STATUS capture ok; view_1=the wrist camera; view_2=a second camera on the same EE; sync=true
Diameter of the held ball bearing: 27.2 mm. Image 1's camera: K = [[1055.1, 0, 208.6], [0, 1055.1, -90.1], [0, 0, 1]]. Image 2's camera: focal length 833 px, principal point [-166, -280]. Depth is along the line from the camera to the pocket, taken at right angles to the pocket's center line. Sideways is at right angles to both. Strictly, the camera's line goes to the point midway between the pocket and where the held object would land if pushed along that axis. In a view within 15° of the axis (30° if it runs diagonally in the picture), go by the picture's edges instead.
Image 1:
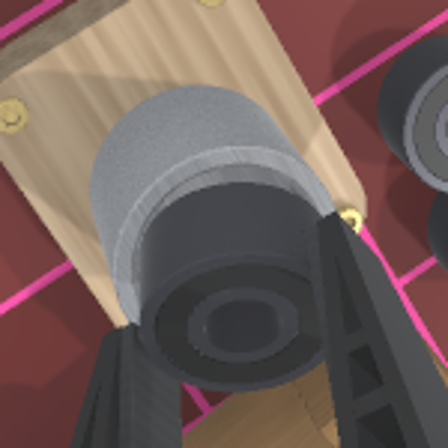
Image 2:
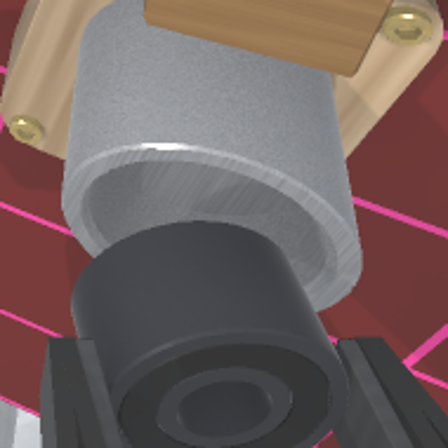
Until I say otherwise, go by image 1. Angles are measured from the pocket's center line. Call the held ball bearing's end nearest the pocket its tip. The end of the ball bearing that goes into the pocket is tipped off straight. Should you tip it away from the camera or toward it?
away
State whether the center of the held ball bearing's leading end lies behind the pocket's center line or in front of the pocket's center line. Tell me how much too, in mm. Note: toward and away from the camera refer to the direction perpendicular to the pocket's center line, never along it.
3.9 mm in front
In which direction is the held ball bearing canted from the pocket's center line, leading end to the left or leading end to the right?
Right
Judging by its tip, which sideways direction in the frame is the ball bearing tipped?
Right
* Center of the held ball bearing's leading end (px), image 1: [236, 254]
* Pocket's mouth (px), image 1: [230, 257]
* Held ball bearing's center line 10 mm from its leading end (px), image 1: [241, 313]
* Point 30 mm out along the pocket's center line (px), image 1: [296, 385]
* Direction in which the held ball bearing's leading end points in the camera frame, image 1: [-0.05, -0.50, 0.87]
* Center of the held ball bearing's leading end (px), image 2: [181, 296]
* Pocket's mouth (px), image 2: [202, 237]
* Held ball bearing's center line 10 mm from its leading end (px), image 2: [216, 388]
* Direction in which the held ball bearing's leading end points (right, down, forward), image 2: [0.00, -0.38, 0.92]
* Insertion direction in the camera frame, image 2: [0.33, -0.49, 0.81]
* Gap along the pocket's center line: 6.0 mm
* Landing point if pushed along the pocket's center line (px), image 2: [181, 248]
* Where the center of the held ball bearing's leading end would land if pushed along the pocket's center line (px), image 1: [225, 233]
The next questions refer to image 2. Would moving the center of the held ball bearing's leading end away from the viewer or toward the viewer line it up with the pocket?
Toward
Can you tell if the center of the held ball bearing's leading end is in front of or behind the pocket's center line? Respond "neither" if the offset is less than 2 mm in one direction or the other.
Behind
